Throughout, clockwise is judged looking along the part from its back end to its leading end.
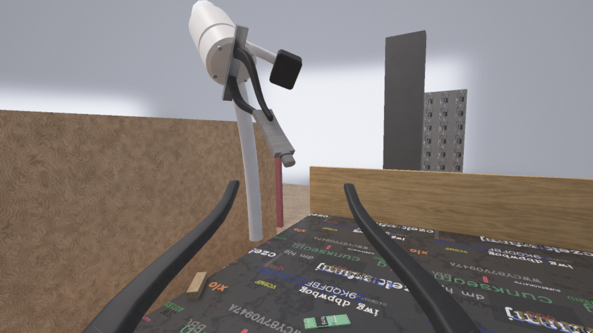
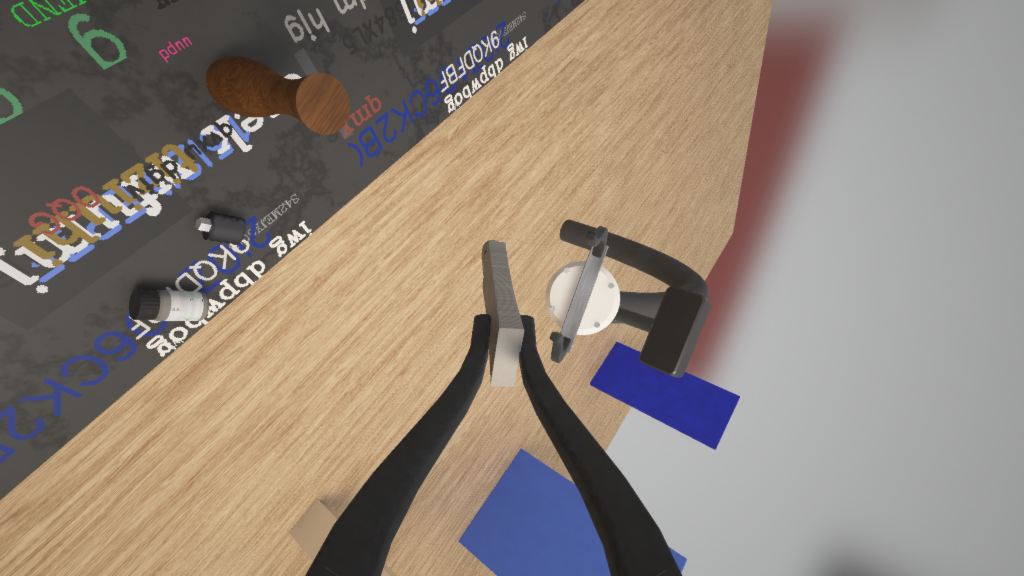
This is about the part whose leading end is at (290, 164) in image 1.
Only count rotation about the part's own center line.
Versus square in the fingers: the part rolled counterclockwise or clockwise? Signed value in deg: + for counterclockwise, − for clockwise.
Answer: -6
